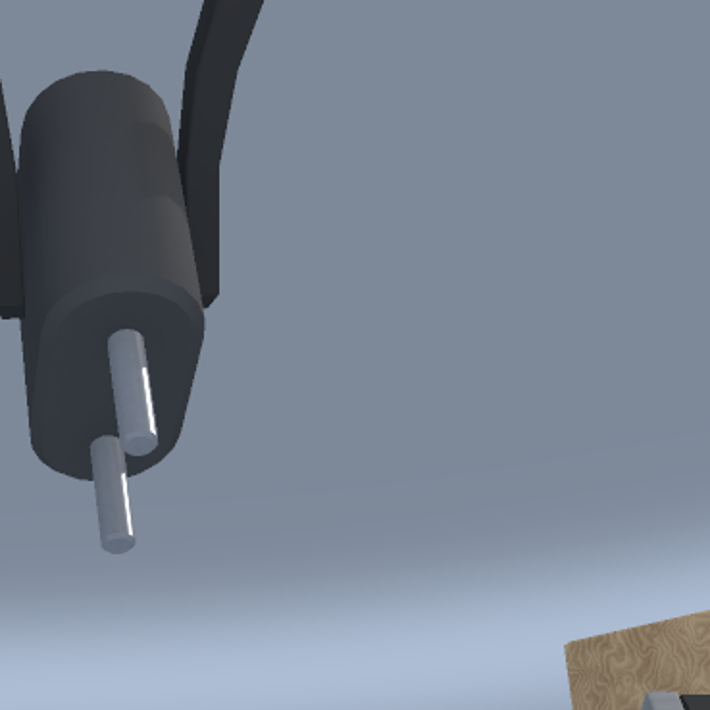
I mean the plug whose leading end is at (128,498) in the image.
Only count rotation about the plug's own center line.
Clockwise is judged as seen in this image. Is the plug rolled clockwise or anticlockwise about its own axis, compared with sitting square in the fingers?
clockwise
